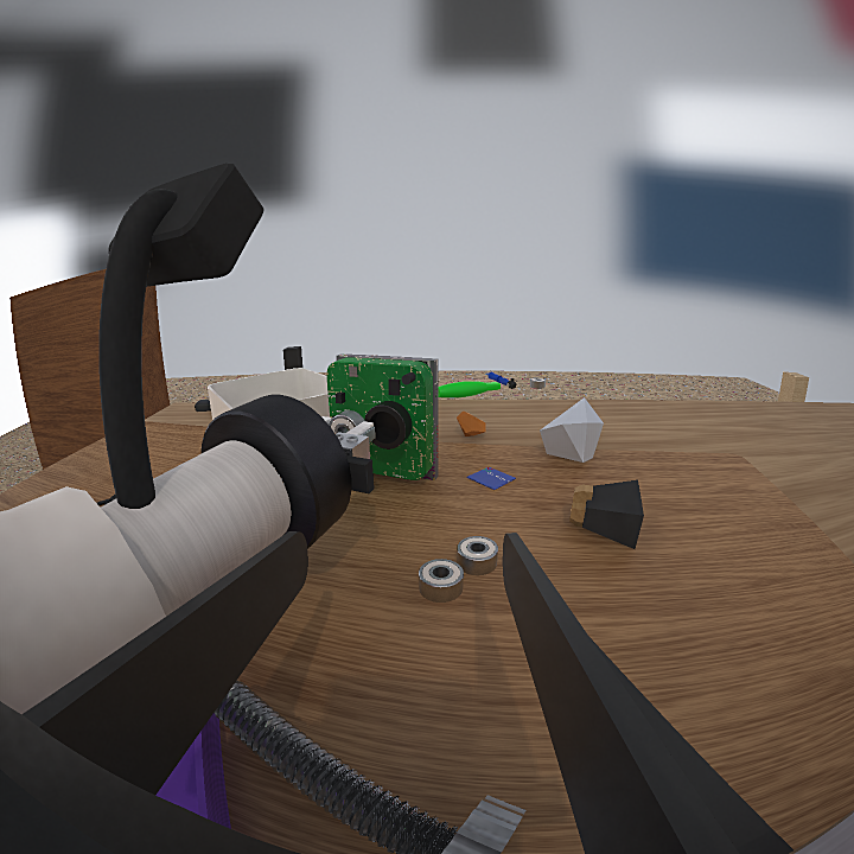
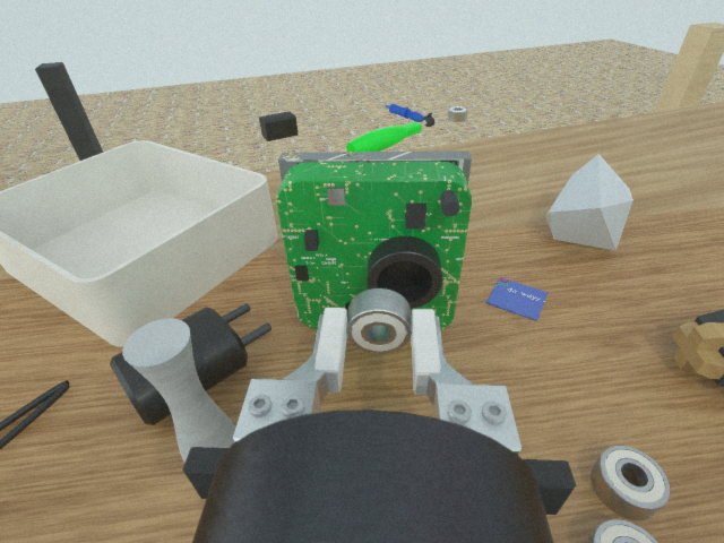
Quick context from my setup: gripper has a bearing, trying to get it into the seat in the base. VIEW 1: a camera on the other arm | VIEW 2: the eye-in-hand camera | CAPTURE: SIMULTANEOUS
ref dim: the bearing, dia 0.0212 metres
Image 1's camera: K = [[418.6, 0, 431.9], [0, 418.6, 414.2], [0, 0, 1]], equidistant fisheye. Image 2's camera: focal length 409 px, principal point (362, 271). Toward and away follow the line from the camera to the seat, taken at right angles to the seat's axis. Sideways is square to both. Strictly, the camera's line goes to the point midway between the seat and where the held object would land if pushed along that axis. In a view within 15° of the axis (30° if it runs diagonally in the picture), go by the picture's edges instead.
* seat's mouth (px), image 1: (384, 427)
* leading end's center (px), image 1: (351, 427)
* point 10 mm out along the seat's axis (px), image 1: (377, 433)
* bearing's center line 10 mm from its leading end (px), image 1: (343, 432)
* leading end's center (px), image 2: (379, 311)
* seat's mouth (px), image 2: (404, 282)
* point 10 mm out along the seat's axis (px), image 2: (405, 299)
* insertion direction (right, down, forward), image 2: [0.05, -0.63, 0.77]
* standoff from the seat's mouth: 24 mm
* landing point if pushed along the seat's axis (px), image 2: (380, 267)
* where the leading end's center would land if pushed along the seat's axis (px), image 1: (370, 415)
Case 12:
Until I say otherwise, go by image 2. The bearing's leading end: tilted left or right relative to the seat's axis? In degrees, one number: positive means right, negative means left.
0
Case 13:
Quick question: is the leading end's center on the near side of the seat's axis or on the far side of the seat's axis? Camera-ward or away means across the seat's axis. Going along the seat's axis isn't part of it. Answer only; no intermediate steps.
near side
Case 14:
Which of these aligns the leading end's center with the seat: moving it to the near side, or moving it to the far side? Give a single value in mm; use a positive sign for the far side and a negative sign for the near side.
8
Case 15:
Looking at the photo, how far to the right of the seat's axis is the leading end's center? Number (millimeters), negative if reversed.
-9
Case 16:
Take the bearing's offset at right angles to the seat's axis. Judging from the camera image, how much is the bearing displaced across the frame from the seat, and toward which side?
9 mm toward the left
